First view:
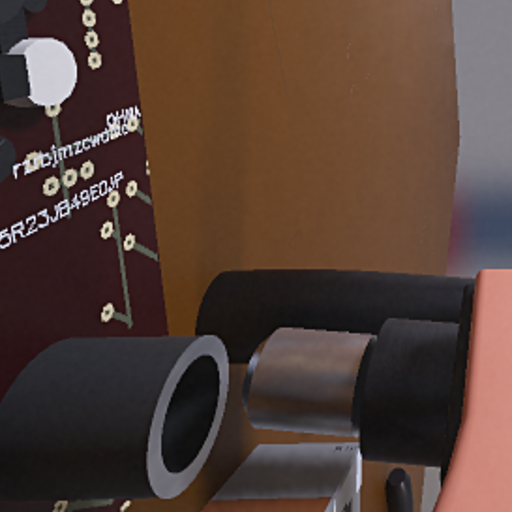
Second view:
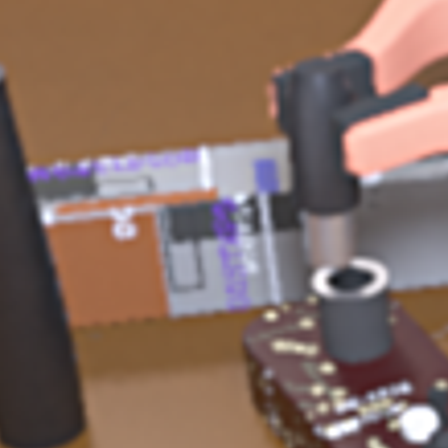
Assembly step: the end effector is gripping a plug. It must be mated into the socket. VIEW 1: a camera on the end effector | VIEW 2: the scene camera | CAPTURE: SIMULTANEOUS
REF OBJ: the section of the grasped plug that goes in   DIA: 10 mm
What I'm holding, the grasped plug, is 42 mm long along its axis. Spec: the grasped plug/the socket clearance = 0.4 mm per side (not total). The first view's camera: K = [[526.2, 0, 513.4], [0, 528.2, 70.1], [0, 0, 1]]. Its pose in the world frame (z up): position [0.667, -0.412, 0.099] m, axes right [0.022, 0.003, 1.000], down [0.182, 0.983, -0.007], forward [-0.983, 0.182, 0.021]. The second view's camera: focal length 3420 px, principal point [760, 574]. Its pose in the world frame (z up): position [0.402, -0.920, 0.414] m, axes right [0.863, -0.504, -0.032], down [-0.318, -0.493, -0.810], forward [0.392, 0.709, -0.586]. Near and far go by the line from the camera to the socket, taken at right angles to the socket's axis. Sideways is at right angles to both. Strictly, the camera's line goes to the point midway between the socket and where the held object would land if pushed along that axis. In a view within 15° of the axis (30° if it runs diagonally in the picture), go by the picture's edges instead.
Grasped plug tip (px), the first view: [258, 374]
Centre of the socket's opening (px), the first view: [192, 411]
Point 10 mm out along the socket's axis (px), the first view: [286, 409]
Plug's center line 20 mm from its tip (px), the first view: [432, 389]
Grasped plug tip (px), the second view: [331, 264]
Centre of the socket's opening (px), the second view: [350, 279]
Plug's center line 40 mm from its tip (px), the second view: [318, 77]
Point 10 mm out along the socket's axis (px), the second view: [345, 236]
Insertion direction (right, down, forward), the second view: [0.03, 0.81, 0.59]
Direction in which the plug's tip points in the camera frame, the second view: [0.00, 0.86, 0.51]
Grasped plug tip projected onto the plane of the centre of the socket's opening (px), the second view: [334, 287]
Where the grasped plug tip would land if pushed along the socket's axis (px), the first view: [211, 375]

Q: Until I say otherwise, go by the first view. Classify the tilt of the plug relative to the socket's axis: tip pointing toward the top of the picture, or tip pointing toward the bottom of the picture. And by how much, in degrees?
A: Up, 5°

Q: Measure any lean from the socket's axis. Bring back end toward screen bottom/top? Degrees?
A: Toward screen top, 5°

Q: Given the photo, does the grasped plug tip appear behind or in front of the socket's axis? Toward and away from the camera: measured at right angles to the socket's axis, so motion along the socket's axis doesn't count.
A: Behind

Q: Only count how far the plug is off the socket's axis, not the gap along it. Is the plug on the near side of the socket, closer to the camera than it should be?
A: No

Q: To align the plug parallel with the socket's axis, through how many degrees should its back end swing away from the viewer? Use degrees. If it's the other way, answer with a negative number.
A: 1

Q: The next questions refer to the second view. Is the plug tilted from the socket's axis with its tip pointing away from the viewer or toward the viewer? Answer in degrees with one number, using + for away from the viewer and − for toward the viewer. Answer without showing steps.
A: -5

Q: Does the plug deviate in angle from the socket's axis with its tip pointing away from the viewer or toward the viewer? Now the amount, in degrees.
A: Toward, 5°

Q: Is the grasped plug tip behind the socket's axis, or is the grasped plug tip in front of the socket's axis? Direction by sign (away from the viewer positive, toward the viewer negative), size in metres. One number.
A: -0.0023

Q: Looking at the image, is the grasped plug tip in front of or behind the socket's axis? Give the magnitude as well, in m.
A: In front, 0.0023 m
